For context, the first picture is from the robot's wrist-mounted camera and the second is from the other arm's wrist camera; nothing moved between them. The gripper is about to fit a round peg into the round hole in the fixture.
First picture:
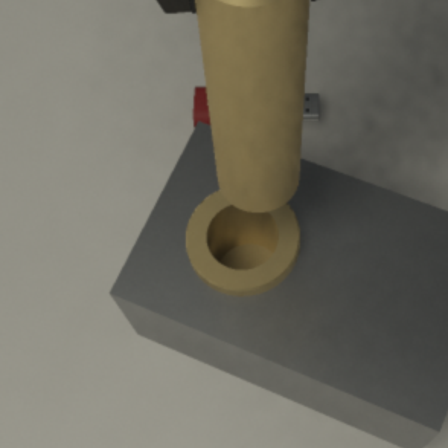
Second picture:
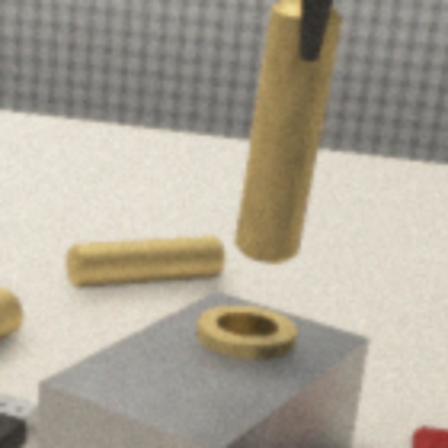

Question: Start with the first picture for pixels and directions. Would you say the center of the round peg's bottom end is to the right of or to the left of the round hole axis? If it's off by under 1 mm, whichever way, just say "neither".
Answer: right
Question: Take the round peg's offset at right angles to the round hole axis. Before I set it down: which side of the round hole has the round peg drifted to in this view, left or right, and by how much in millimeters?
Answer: Right, 4.9 millimeters
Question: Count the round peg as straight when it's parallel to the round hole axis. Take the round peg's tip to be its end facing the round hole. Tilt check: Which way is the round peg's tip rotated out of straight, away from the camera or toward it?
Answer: The tip is rotated 2.7° toward the camera.
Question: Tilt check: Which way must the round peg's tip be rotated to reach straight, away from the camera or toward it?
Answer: The tip must be rotated 2.7° away from the camera.
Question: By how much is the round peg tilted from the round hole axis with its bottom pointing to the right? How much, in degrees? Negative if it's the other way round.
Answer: -2.2
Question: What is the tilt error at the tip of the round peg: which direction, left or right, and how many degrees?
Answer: Left, 2.2°
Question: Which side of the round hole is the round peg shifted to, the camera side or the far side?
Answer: The far side, 1.9 mm.
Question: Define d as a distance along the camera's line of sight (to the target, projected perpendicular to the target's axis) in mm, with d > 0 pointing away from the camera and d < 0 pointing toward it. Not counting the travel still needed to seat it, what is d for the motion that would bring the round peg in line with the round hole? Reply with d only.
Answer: -1.9
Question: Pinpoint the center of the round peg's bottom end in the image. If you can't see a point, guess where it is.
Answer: [258, 181]
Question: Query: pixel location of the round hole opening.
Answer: [242, 235]
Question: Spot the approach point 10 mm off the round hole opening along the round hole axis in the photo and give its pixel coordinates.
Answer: [239, 216]
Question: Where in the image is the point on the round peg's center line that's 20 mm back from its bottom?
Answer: [256, 122]
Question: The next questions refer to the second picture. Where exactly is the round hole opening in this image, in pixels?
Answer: [247, 324]
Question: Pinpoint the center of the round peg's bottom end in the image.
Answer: [265, 254]
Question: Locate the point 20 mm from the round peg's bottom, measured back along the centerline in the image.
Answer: [279, 174]
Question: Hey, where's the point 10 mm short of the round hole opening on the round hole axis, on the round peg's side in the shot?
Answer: [251, 287]
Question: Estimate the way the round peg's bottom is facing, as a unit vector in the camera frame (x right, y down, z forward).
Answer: [-0.13, 0.90, 0.43]
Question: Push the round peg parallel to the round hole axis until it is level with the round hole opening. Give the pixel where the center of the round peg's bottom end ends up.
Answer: [255, 332]
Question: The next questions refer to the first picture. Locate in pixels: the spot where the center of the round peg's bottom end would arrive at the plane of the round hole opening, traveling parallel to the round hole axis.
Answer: [263, 224]
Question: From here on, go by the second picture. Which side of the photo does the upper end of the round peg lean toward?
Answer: The right.
